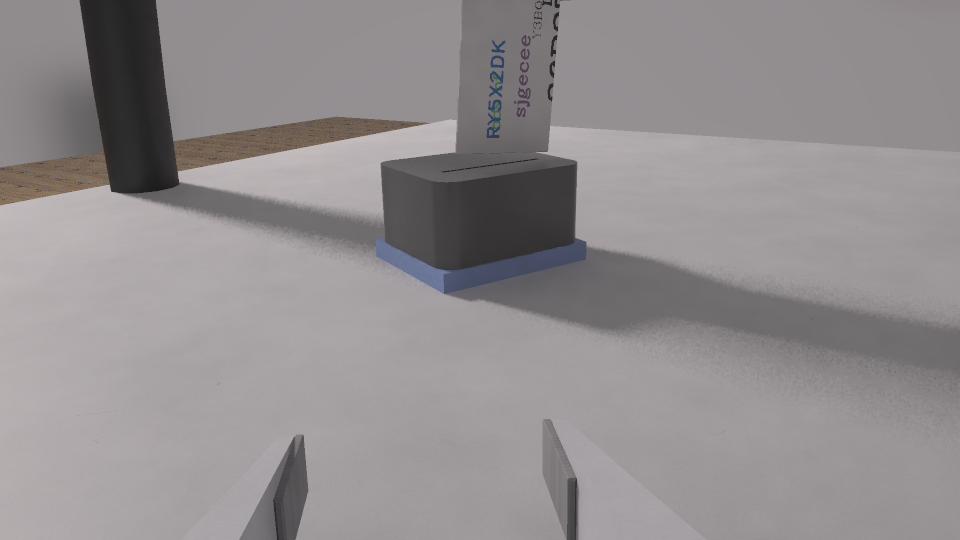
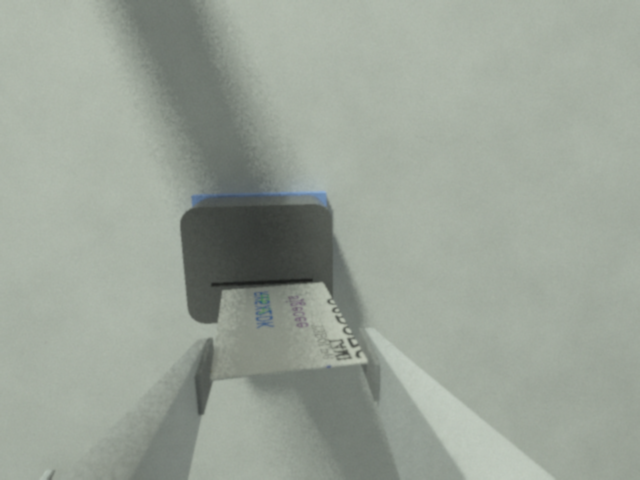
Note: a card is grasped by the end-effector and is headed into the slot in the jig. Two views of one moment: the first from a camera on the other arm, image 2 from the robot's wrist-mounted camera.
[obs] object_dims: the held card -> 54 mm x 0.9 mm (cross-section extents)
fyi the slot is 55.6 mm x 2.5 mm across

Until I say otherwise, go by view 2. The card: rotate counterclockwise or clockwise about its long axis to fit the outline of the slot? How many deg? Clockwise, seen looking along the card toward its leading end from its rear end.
0°

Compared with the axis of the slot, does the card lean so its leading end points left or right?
left

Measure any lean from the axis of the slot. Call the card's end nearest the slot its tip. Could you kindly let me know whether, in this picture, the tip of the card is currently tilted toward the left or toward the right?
The tip is tilted toward the left.

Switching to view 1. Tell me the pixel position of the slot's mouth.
[492, 165]

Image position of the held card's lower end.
[503, 153]

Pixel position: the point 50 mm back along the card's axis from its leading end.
[510, 42]

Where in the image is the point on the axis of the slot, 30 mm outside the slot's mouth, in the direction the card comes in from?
[491, 100]

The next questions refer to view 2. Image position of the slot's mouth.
[262, 282]

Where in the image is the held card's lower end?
[273, 287]

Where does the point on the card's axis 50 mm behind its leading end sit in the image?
[282, 326]

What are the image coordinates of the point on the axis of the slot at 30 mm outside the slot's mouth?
[260, 303]

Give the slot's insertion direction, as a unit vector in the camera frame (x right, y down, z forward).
[-0.10, -0.23, 0.97]

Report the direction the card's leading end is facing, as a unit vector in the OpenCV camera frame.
[-0.18, -0.22, 0.96]

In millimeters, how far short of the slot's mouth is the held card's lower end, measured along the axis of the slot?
5.3 mm

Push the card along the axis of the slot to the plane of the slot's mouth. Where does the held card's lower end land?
[273, 283]

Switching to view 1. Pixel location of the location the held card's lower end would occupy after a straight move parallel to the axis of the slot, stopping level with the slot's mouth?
[503, 164]
